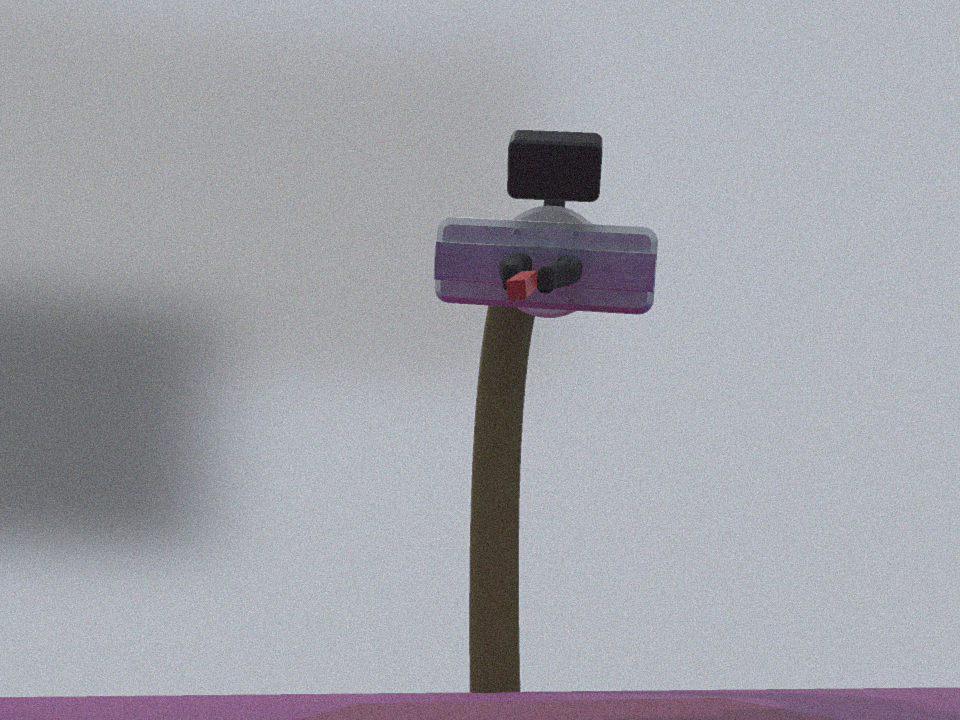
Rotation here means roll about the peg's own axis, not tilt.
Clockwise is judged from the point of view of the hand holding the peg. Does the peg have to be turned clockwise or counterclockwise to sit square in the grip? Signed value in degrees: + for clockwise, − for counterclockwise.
-6.8
